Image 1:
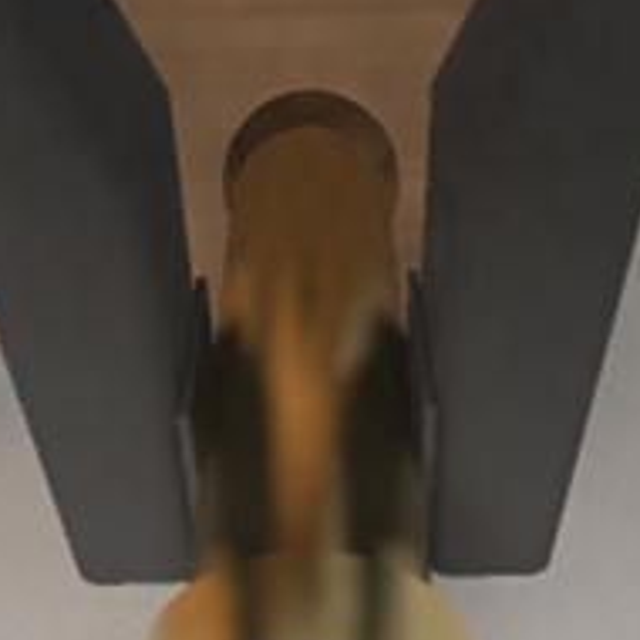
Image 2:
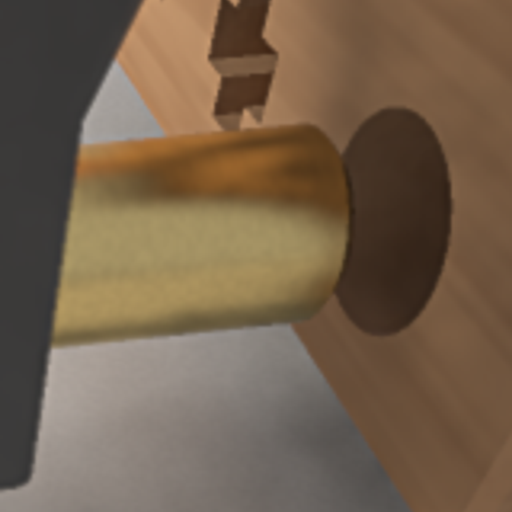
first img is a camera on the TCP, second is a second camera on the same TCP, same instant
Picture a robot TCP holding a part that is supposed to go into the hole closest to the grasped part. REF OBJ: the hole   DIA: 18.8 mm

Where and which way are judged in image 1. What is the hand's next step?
It's lined up and straight, so push it straight in.
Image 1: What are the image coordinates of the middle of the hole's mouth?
(310, 187)
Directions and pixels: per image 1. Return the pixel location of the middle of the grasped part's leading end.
(310, 207)
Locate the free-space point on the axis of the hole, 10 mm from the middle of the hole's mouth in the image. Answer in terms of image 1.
(310, 231)
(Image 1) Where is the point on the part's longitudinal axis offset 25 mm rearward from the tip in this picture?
(310, 337)
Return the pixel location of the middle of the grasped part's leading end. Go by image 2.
(310, 224)
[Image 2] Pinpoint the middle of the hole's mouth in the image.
(382, 225)
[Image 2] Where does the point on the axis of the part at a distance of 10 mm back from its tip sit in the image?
(195, 236)
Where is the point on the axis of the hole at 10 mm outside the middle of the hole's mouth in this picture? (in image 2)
(269, 237)
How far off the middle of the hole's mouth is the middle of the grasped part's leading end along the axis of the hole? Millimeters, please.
6.7 mm
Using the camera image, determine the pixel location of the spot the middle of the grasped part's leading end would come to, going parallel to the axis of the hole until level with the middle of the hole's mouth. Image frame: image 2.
(385, 216)
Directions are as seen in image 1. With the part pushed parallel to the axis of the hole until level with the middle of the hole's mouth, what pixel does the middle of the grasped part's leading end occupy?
(310, 179)
